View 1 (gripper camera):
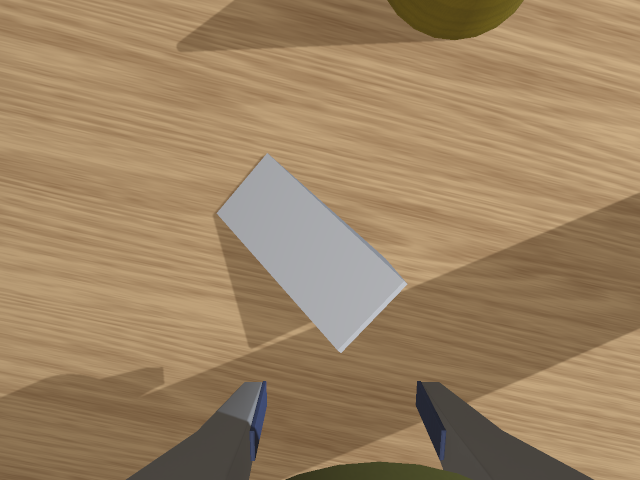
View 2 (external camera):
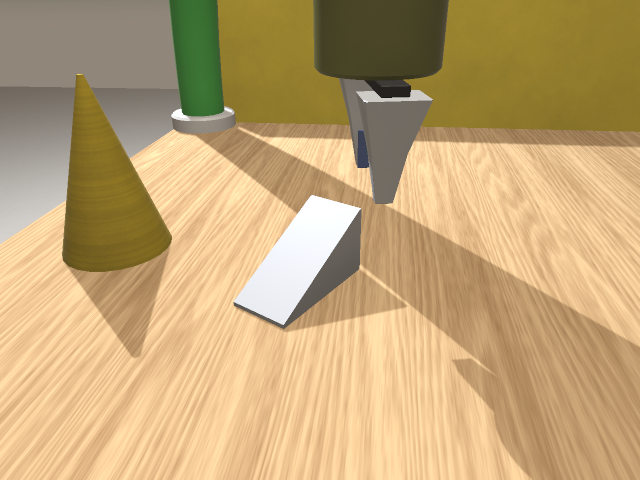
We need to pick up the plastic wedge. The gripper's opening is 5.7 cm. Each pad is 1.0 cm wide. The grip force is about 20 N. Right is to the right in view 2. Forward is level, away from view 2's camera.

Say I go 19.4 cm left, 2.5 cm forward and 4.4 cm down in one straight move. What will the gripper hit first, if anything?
The cone
